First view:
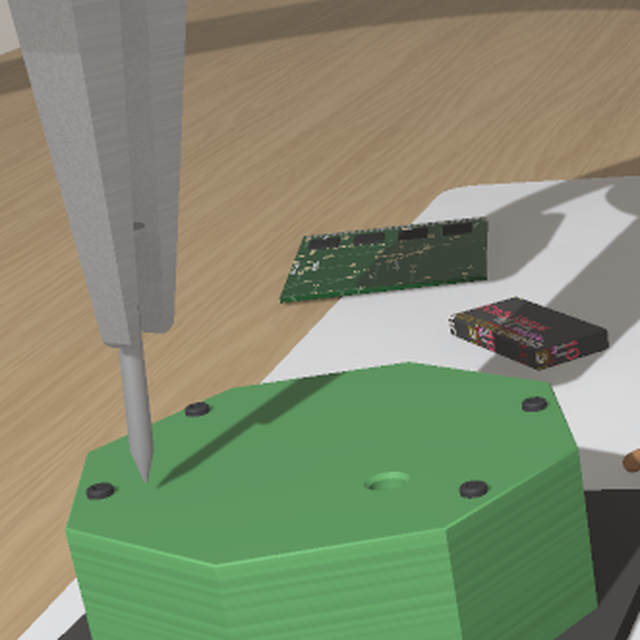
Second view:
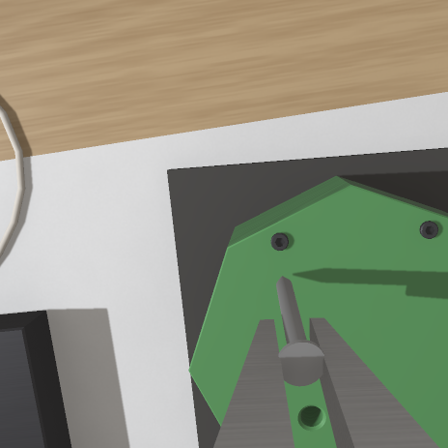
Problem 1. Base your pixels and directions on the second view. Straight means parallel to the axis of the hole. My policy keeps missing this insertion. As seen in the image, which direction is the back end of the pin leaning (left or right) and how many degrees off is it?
Right, 2.5 degrees
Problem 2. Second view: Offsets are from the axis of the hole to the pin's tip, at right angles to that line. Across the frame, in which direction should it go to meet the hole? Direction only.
right
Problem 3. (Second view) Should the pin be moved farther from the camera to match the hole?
Yes
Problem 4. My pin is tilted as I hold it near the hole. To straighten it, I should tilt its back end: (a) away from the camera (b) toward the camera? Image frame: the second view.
b
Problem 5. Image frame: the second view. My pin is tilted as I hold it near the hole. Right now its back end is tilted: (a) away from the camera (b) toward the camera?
a
